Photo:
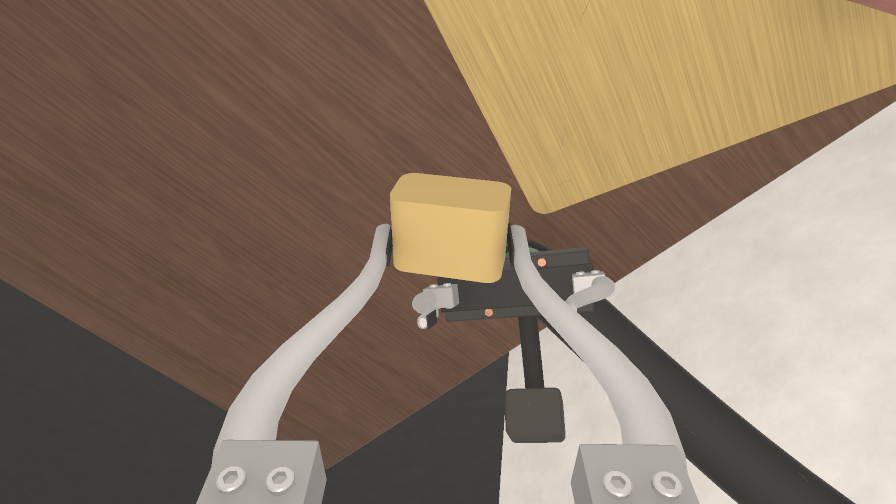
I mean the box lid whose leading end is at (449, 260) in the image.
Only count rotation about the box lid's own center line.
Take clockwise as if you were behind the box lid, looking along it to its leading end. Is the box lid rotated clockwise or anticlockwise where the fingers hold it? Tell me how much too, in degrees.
Clockwise, 11 degrees
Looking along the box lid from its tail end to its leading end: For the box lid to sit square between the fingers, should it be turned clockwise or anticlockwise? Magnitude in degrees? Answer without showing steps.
Anticlockwise, 11 degrees
